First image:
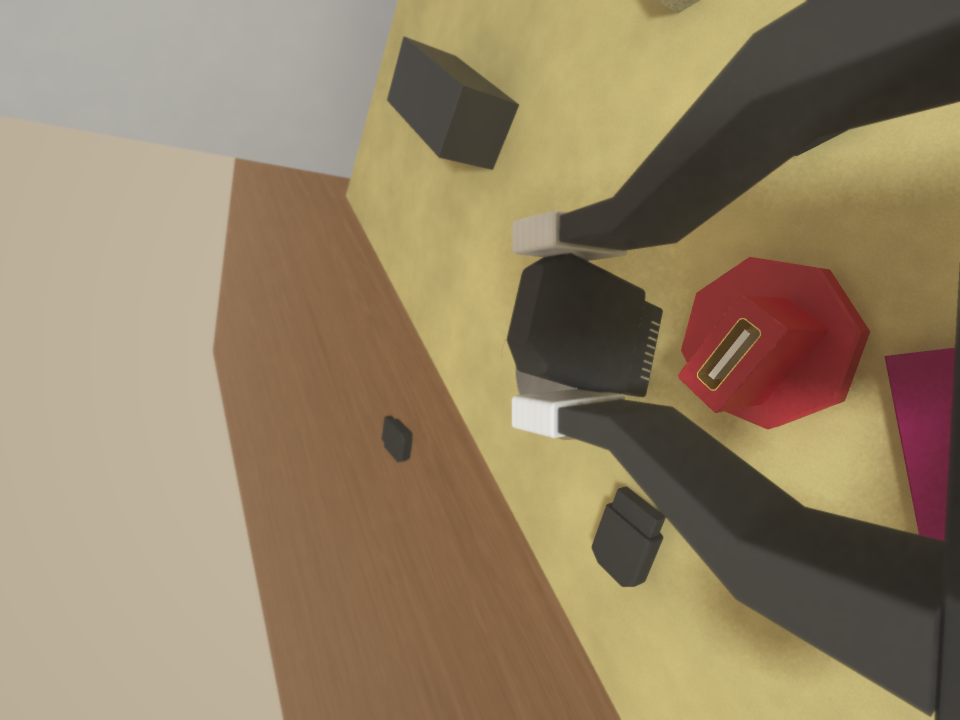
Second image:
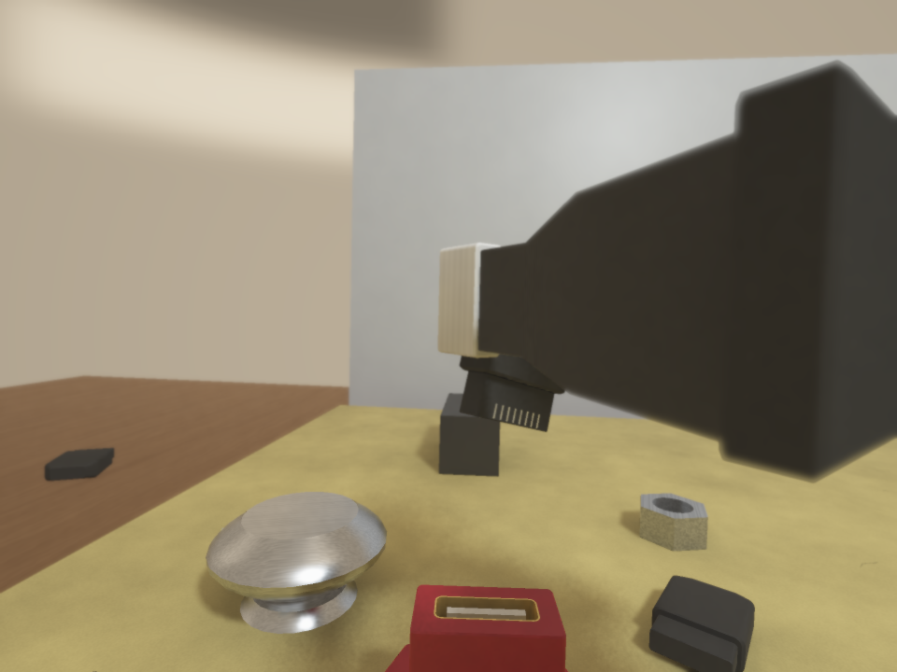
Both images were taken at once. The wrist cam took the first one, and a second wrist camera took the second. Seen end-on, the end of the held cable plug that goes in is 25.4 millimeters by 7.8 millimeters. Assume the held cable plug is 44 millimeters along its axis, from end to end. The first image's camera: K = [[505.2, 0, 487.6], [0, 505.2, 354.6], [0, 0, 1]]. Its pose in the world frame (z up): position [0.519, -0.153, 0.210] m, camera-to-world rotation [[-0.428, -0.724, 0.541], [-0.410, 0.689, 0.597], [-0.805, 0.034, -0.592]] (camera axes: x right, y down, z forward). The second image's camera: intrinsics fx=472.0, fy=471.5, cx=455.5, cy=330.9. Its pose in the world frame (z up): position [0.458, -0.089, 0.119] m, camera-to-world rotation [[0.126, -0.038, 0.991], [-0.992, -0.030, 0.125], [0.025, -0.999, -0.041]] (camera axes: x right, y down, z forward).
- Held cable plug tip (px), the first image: (643, 352)
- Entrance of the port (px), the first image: (727, 355)
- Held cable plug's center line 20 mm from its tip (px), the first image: (595, 332)
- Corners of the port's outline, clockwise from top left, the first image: (741, 317), (761, 332), (713, 391), (696, 375)
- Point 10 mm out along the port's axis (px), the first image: (711, 356)
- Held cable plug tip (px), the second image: (504, 422)
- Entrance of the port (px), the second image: (486, 608)
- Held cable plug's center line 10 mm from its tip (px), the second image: (512, 384)
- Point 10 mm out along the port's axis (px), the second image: (487, 570)
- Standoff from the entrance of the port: 48.5 mm
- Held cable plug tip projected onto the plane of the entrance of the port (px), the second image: (499, 608)
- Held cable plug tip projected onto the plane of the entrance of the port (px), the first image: (733, 347)
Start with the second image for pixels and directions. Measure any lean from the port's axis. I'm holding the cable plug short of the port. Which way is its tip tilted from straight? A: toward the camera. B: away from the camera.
A
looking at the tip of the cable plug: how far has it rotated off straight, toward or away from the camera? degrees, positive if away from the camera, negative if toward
-12.6°
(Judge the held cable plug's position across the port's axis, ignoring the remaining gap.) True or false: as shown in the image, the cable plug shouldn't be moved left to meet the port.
False
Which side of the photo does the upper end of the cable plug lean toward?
The right.
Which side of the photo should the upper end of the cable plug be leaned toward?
The left.
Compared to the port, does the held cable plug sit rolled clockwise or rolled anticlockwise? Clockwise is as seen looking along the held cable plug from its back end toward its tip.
Anticlockwise
